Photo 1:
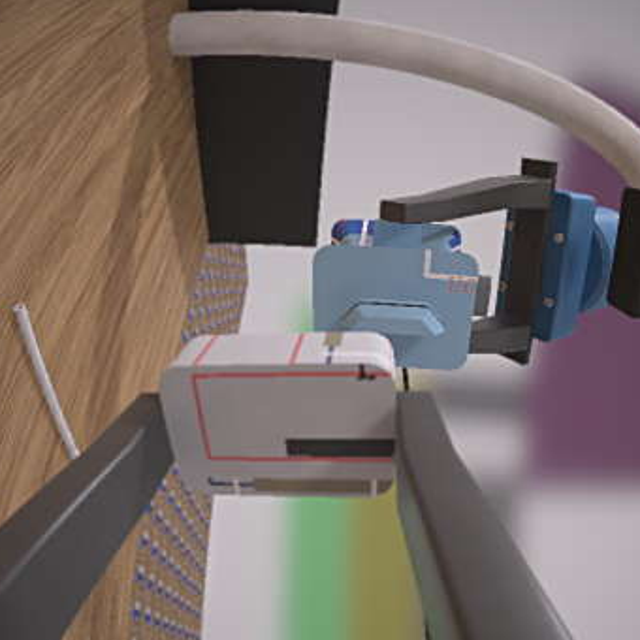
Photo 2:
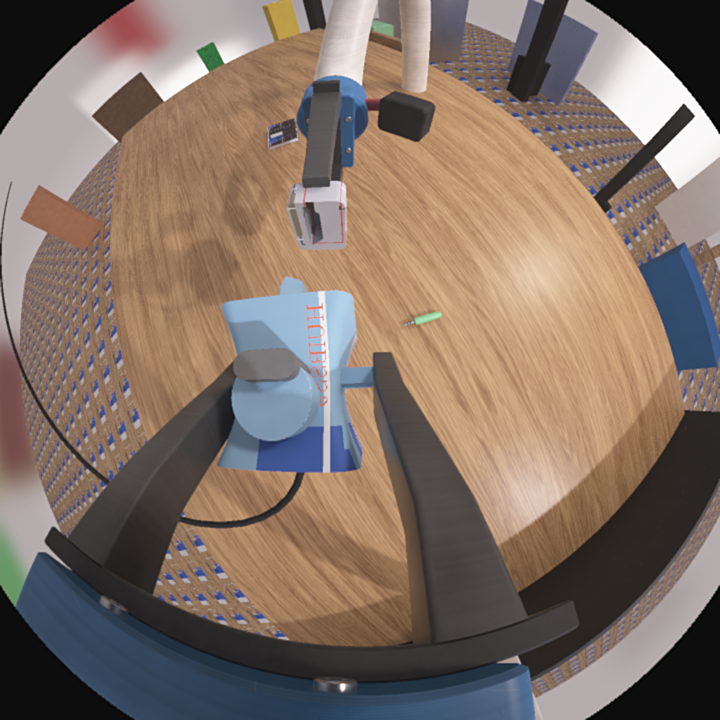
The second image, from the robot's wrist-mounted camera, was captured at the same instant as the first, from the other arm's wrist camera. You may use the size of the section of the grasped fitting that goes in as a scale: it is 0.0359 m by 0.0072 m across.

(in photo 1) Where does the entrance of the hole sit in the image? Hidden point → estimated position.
(296, 408)
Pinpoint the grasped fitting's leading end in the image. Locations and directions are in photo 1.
(392, 326)
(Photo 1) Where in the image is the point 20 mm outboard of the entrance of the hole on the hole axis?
(306, 372)
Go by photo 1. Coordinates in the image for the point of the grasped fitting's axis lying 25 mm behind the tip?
(393, 301)
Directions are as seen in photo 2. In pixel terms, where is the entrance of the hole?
(313, 227)
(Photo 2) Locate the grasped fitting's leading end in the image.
(300, 291)
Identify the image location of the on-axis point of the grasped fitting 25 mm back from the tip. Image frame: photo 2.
(299, 348)
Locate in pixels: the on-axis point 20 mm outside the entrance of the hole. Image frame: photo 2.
(311, 254)
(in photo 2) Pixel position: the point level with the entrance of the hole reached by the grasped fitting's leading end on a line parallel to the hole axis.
(310, 200)
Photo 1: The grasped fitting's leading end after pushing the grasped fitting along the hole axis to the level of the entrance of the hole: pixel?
(399, 405)
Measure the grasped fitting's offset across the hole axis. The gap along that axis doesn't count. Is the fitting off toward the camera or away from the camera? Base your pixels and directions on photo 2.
toward the camera
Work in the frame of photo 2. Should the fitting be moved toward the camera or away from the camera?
away from the camera
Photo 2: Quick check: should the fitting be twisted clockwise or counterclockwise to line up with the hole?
clockwise
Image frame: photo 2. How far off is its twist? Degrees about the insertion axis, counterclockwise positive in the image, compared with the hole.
+3
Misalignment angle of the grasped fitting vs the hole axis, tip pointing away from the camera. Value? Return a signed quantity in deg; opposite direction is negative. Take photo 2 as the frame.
3
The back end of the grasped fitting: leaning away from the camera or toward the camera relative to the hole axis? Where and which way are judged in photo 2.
Toward
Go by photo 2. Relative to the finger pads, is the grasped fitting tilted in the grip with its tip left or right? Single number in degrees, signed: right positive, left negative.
-3
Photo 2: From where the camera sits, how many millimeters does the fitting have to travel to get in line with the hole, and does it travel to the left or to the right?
3.9 mm, to the right
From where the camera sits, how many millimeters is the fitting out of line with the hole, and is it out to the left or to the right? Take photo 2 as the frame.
3.9 mm, to the left
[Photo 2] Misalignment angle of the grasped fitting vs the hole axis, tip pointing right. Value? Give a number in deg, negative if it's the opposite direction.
-2
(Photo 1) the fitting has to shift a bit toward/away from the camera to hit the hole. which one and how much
away, 3.6 mm
